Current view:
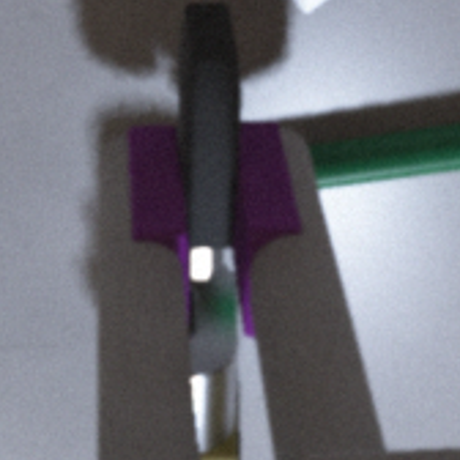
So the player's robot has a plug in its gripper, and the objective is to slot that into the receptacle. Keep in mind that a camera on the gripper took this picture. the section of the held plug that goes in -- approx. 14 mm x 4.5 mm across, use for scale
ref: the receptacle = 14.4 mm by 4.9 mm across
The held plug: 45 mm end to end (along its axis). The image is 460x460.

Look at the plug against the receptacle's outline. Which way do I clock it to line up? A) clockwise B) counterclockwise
A
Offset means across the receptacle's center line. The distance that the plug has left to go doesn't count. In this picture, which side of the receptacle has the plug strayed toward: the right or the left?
It has strayed toward the right.
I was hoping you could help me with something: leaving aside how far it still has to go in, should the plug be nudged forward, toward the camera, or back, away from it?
back
